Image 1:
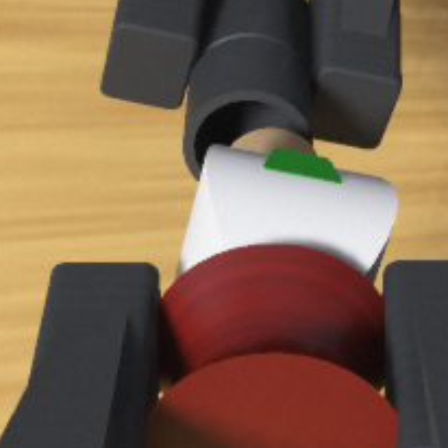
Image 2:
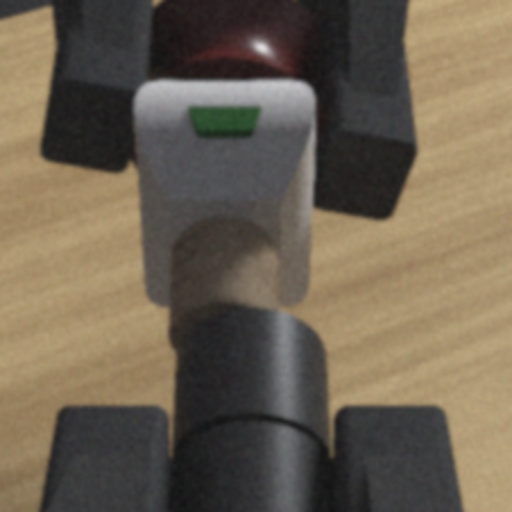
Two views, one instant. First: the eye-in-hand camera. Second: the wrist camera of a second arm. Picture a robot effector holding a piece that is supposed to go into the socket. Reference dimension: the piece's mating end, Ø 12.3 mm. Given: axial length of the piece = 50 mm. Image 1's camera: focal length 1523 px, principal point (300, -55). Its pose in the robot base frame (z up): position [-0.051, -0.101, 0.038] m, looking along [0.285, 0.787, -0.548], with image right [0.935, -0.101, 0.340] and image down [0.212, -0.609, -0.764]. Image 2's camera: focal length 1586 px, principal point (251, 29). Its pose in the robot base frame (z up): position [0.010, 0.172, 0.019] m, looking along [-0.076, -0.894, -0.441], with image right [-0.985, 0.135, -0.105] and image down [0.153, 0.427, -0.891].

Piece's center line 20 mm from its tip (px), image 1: (271, 267)
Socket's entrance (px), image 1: (247, 147)
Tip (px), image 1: (271, 168)
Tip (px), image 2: (223, 339)

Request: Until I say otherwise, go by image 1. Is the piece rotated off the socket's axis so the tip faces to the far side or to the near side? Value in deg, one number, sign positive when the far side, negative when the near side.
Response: 0
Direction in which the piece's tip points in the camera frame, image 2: [0.00, 0.60, -0.80]
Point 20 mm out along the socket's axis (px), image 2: (251, 229)

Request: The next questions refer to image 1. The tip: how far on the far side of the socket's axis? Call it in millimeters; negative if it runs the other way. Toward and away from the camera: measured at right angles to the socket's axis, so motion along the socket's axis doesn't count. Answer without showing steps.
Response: 1
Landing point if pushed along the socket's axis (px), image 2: (222, 362)
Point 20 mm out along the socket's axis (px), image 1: (245, 242)
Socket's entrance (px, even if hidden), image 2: (251, 360)
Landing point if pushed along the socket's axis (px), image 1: (271, 154)
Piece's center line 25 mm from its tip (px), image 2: (226, 183)

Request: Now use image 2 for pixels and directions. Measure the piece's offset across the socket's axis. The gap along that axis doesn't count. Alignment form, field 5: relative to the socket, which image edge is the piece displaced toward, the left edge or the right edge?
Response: Left edge

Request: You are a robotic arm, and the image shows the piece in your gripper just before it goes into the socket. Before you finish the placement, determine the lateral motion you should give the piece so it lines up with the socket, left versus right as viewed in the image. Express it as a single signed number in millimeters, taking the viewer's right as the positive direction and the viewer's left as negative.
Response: +3 mm
